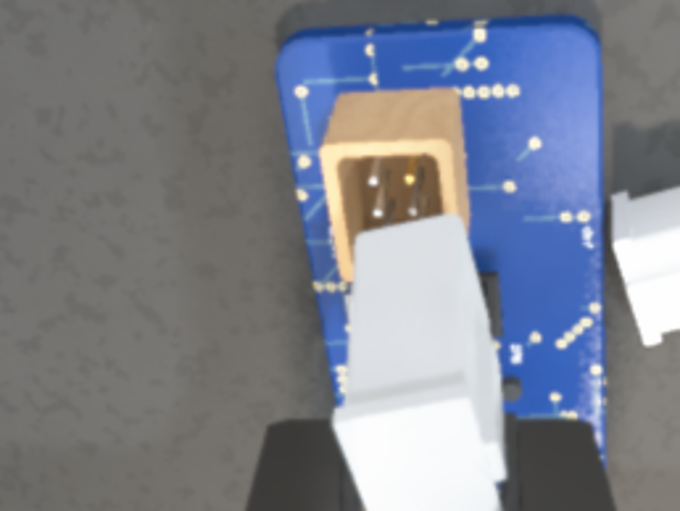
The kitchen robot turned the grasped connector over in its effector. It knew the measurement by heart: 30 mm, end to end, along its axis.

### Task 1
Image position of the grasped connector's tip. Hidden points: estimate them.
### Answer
[423, 279]
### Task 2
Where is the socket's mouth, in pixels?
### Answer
[393, 214]
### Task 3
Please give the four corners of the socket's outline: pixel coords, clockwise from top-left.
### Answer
[334, 157], [437, 152], [449, 267], [352, 271]
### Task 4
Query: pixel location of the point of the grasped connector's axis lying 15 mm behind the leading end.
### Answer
[423, 371]
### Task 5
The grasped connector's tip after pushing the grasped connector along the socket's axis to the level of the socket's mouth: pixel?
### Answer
[438, 190]
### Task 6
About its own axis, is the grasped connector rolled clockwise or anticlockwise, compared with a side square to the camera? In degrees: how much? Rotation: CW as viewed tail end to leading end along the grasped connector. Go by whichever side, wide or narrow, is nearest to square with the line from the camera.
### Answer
14 degrees anticlockwise
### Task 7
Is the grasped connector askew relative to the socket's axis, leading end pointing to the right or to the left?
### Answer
left
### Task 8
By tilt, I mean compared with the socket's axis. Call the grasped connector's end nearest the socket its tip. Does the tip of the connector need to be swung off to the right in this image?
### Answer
Yes.
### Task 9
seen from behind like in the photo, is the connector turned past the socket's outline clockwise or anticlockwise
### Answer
anticlockwise
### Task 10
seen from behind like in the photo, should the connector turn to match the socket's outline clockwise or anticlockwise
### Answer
clockwise
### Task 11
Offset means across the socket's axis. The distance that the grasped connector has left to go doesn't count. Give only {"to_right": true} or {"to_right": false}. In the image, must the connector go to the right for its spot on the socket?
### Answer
{"to_right": false}
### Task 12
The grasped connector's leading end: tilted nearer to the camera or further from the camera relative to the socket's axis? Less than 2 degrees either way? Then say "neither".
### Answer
neither
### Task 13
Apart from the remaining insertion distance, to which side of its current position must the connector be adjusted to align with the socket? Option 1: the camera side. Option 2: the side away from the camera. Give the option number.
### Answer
2
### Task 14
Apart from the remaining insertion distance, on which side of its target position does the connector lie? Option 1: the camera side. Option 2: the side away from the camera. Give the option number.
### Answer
1
